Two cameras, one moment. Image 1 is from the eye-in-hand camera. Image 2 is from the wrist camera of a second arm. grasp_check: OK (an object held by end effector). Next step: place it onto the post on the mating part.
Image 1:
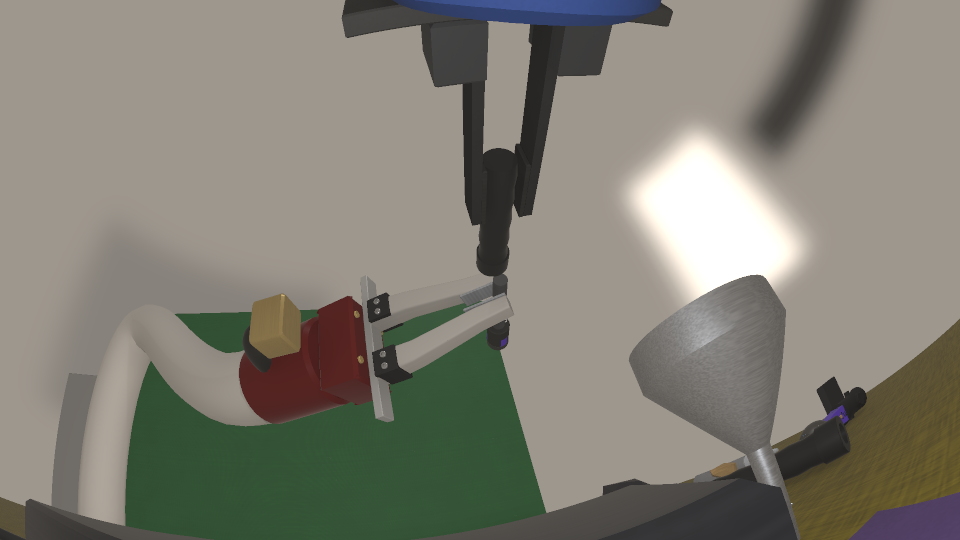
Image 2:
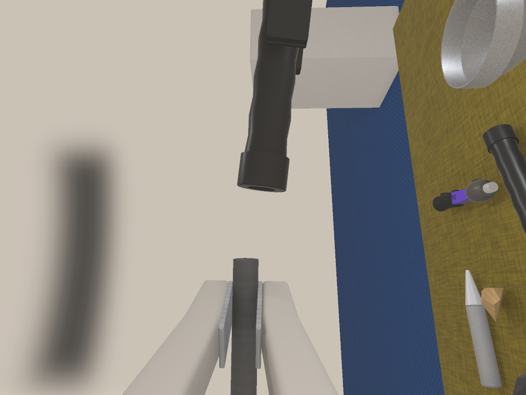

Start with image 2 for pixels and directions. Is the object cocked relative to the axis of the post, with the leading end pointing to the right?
No
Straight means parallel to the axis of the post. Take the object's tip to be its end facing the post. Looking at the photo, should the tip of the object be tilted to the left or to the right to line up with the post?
To the right.
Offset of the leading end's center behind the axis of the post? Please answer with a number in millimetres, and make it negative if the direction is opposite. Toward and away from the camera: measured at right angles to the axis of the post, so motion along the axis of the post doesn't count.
-7
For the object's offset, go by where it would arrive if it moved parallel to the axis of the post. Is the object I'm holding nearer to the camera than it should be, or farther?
It's nearer than it should be.
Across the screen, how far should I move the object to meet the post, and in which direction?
5 mm to the left
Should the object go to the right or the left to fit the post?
It should go to the left.
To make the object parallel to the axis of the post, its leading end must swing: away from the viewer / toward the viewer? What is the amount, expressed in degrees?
0°
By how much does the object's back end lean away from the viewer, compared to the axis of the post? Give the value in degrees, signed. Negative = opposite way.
0
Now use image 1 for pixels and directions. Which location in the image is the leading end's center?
[492, 263]
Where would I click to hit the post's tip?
[500, 279]
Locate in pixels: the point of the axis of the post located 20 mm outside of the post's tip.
[501, 258]
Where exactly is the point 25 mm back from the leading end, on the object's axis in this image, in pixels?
[494, 235]
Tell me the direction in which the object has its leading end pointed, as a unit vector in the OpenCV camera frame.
[-0.03, 0.51, 0.86]
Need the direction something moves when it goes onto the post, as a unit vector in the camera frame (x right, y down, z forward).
[0.00, 0.59, 0.81]
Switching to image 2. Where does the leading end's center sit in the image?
[261, 188]
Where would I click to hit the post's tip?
[245, 259]
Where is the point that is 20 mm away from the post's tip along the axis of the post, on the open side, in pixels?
[246, 202]
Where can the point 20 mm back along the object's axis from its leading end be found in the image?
[268, 131]
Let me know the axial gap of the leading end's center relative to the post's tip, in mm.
24
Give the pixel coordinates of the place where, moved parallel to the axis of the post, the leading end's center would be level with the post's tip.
[260, 261]
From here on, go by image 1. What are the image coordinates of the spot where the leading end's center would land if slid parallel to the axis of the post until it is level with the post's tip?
[491, 289]
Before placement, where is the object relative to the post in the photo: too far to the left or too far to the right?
It's too far to the left.
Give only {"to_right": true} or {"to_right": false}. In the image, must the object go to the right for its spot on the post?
{"to_right": true}
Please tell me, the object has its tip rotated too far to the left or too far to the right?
Too far to the left.
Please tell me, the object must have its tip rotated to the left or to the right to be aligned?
To the right.
